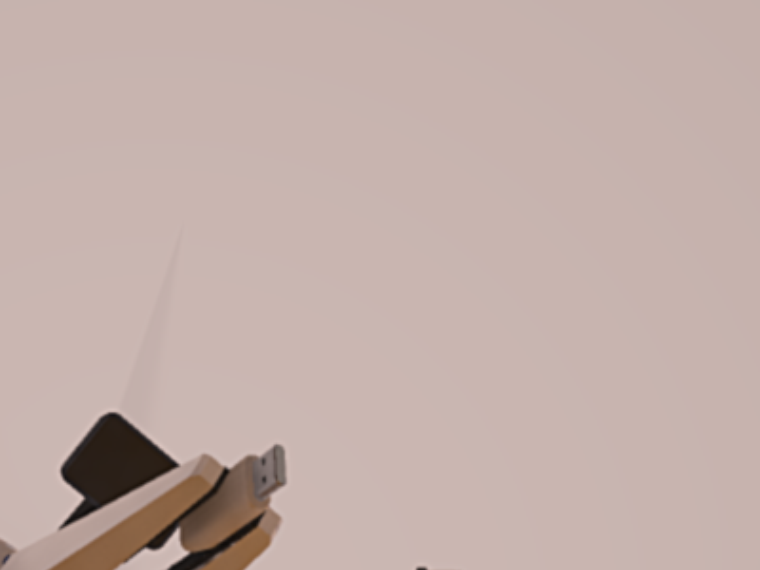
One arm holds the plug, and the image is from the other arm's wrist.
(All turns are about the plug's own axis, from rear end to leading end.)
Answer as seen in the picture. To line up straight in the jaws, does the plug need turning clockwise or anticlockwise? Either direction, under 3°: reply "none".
Clockwise
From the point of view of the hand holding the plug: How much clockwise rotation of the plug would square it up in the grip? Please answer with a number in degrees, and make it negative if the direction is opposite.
-30
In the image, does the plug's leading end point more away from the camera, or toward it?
Toward
